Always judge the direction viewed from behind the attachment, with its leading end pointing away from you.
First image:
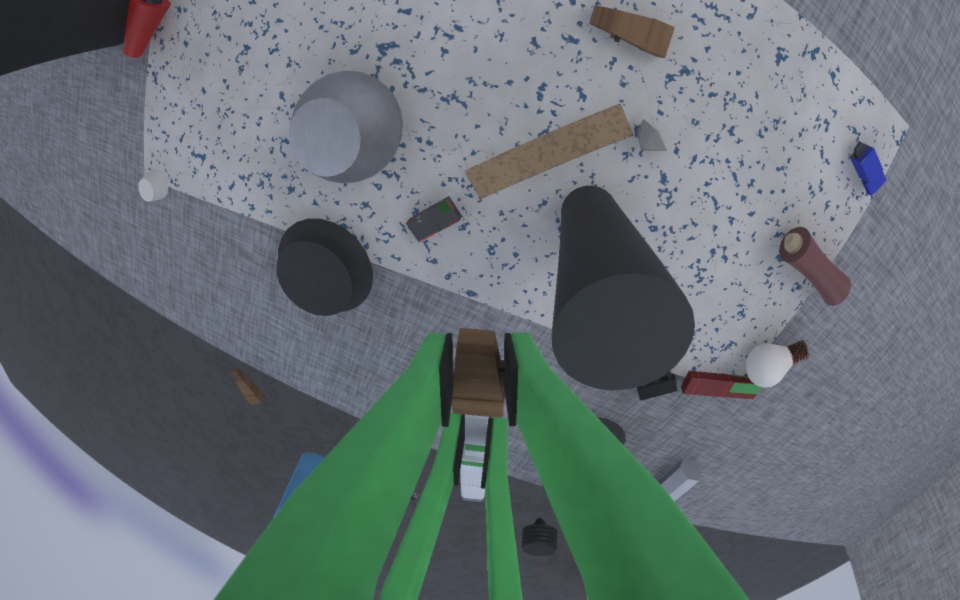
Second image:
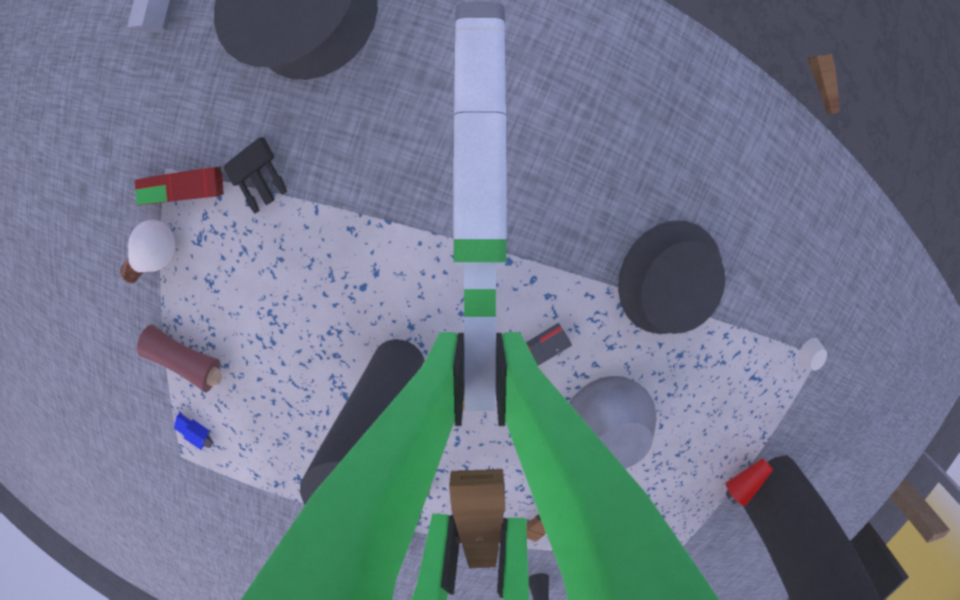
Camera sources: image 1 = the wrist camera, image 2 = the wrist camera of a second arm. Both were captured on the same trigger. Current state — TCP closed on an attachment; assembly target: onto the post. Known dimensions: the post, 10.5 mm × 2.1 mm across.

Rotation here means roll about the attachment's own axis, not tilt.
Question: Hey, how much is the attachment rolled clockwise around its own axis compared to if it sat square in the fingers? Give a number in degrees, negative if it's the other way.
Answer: 6.8
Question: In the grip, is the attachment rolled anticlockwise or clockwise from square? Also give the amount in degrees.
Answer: 6.8° clockwise
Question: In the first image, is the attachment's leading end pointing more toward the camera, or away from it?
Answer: Away
